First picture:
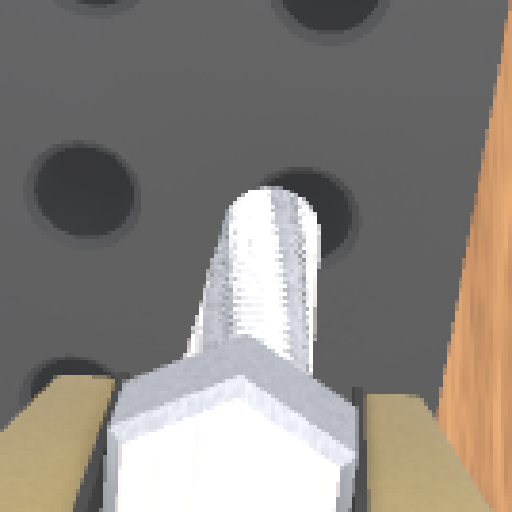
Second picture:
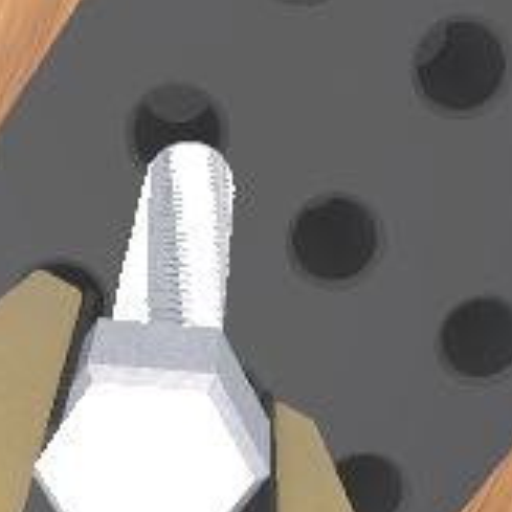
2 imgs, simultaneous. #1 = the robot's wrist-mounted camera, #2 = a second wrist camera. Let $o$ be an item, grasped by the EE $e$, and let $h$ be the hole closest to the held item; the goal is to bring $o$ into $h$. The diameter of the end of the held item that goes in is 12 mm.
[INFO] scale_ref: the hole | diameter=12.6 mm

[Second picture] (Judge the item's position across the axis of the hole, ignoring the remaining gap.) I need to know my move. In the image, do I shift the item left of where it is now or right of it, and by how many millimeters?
Left of it, 1.6 mm
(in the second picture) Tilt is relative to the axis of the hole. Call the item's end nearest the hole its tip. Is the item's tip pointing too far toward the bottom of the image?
No
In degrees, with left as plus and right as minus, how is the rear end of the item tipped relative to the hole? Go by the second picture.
+3.6°
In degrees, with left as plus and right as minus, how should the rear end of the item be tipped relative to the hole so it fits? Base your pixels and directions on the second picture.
-3.6°
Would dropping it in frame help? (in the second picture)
No
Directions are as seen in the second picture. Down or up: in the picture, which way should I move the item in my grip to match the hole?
up
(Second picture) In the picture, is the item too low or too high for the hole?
It's too low in the picture.
